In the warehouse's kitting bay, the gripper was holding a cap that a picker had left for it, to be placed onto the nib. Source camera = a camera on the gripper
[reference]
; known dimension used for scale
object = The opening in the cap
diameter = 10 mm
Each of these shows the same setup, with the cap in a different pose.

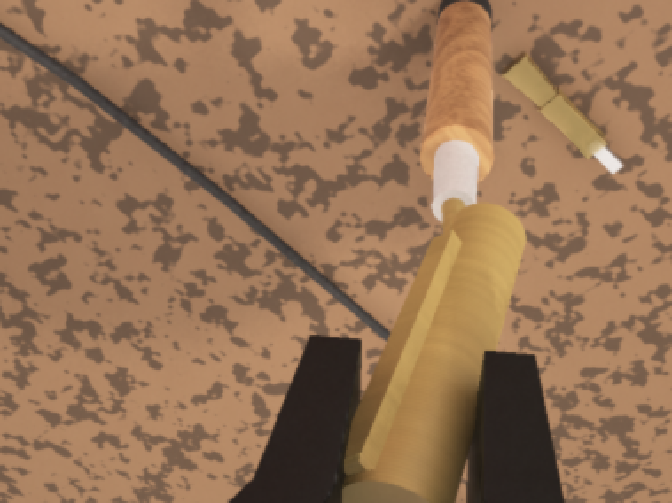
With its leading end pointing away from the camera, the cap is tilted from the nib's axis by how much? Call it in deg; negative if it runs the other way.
1

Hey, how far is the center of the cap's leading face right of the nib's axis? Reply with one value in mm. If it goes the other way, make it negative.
6

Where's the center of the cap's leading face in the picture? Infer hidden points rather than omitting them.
[487, 234]

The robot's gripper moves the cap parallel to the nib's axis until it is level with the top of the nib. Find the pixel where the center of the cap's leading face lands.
[487, 229]

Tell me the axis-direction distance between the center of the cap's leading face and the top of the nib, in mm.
1 mm

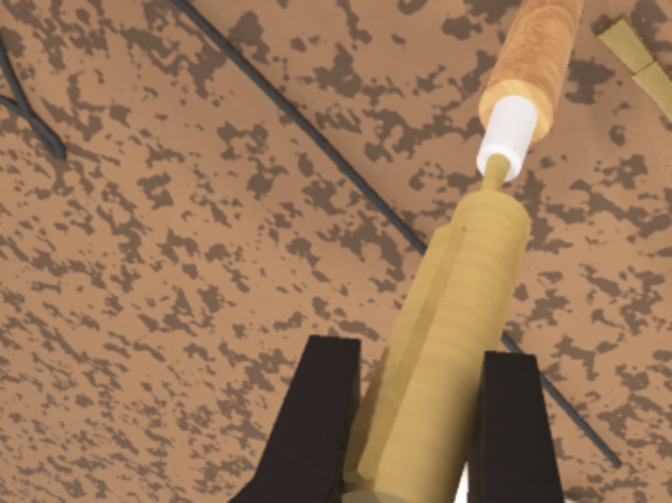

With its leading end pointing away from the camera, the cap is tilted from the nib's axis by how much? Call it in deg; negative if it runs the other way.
0

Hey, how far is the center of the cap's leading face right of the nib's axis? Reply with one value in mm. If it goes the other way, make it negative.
2

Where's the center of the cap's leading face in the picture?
[492, 220]

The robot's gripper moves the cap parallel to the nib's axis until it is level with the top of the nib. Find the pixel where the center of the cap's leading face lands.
[497, 205]

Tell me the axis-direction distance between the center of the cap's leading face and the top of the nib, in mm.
4 mm

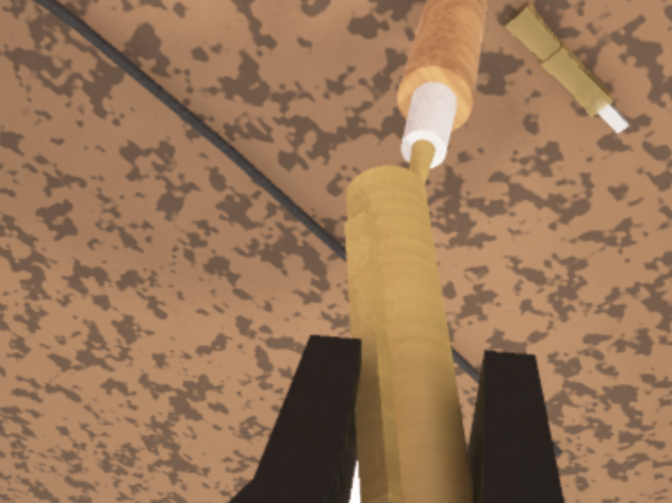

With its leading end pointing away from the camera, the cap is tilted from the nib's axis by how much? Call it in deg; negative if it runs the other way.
-5

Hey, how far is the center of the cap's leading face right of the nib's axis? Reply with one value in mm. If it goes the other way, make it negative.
-4

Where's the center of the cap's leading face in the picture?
[385, 194]

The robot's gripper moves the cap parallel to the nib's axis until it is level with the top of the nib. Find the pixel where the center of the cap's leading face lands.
[389, 179]

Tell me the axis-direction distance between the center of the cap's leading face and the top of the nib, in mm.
4 mm

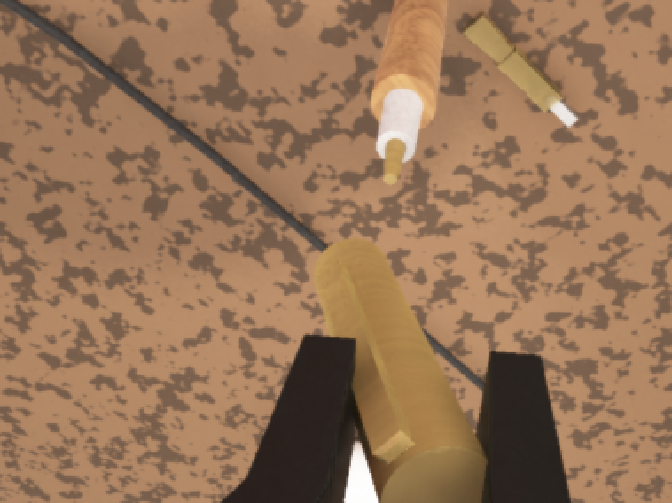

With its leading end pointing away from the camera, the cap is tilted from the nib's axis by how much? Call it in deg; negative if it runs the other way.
19

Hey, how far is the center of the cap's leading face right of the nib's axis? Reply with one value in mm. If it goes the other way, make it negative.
-4

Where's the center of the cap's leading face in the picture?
[350, 272]

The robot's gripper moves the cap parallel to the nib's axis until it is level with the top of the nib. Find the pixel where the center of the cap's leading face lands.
[369, 186]

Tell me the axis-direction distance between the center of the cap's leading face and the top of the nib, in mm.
25 mm

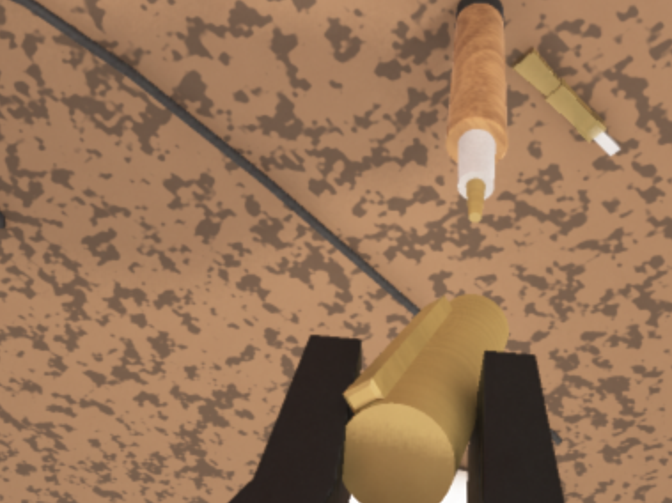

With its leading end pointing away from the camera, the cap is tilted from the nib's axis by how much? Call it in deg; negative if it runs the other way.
31

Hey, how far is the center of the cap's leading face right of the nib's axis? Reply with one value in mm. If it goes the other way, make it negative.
0

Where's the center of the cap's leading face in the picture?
[472, 329]

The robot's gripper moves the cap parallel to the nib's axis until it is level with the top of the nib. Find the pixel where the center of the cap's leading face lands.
[475, 217]

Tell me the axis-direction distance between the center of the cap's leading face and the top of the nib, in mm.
32 mm

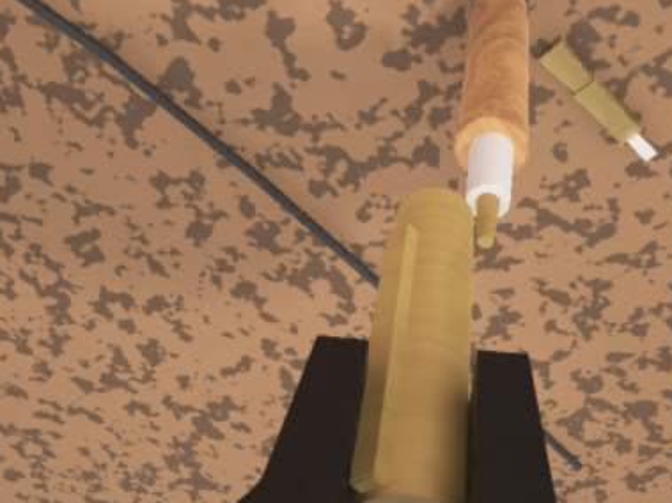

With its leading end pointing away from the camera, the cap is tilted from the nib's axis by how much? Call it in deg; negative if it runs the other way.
0

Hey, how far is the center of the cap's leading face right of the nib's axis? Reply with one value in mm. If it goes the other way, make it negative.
-9

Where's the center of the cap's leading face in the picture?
[435, 218]

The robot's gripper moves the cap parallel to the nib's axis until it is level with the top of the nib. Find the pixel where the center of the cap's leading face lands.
[436, 214]

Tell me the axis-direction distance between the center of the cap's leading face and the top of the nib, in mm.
1 mm

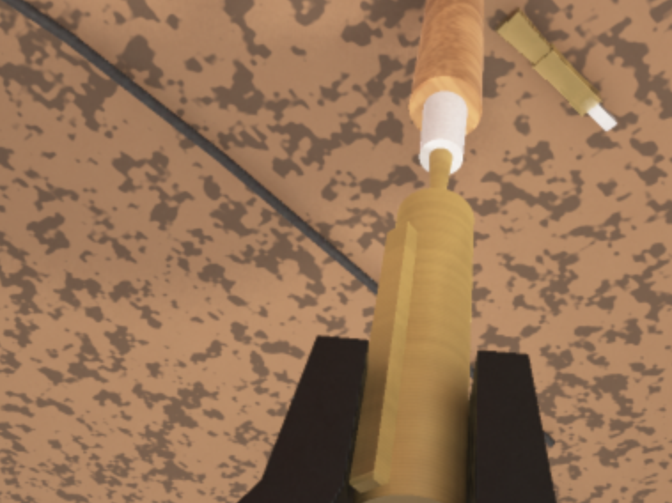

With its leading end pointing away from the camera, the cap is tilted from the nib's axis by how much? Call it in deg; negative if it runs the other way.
0

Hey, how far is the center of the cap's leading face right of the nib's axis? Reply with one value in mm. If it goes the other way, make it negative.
0

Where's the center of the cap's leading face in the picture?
[435, 218]

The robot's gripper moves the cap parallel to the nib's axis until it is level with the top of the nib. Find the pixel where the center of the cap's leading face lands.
[437, 194]

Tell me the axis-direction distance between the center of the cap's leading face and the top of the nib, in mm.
6 mm

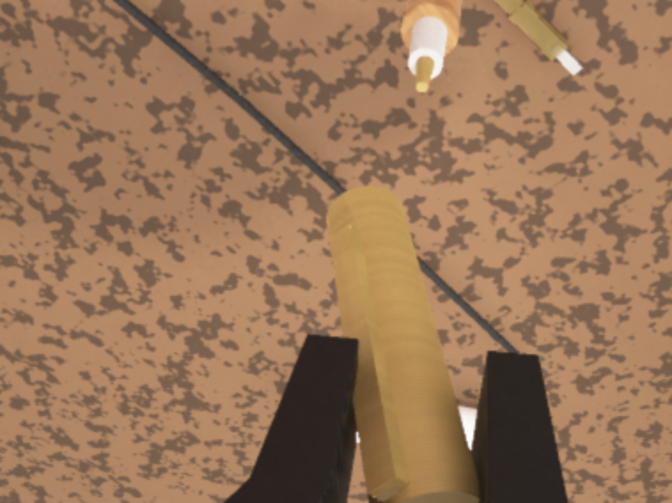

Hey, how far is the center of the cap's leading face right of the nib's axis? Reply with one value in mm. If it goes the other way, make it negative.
-6

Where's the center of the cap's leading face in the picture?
[365, 216]

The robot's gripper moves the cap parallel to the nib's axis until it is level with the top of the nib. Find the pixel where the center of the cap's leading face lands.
[396, 63]

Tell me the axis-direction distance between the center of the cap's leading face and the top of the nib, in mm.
53 mm
